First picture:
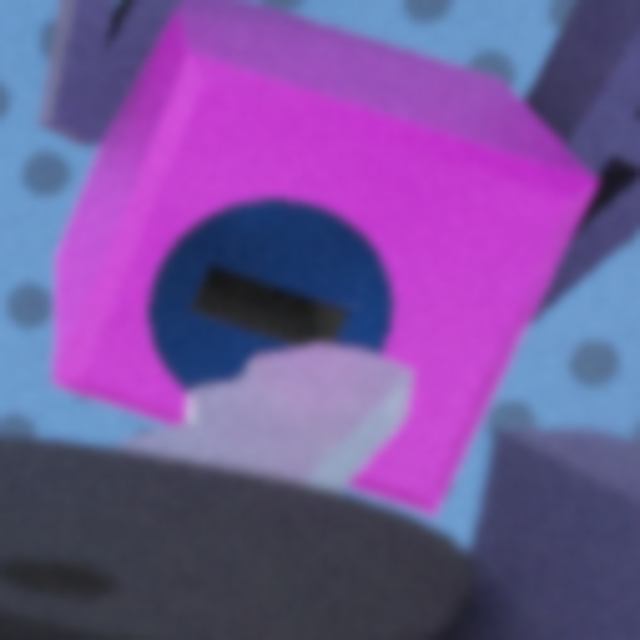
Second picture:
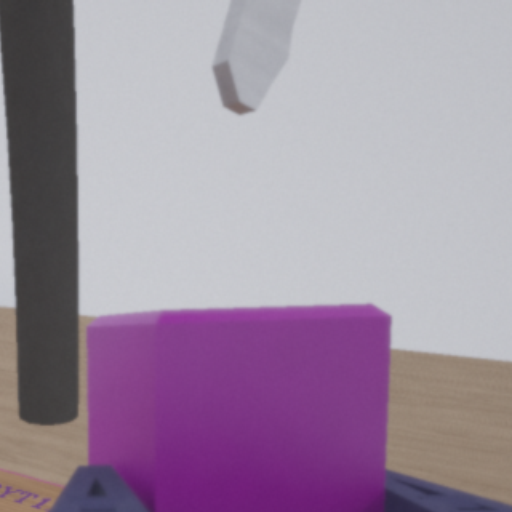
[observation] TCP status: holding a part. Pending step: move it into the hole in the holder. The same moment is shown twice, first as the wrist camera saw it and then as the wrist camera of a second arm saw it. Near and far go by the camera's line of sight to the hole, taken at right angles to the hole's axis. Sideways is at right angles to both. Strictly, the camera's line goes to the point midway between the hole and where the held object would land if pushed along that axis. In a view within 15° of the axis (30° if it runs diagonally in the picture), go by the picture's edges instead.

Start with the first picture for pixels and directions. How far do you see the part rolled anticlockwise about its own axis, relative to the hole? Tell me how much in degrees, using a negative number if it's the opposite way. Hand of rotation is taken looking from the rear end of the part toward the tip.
15
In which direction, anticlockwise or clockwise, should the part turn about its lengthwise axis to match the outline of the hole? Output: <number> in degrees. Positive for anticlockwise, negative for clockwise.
-15
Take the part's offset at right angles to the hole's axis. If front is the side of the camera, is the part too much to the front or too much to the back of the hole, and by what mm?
Too much to the front, 2 mm.
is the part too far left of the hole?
no
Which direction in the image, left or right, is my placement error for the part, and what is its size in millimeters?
Right, 2 mm
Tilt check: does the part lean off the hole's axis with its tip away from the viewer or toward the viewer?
away
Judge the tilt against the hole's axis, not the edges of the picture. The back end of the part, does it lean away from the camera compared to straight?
No
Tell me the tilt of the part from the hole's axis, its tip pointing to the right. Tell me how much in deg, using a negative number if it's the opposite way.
14
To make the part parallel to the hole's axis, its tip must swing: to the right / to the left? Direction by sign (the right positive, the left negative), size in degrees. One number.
-14
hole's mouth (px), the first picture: (268, 310)
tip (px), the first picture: (339, 370)
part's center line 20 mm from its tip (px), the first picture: (247, 452)
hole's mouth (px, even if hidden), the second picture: (231, 310)
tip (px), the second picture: (239, 108)
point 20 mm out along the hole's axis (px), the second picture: (234, 117)
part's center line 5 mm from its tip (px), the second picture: (254, 59)
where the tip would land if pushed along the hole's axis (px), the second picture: (237, 309)
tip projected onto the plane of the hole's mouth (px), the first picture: (303, 270)
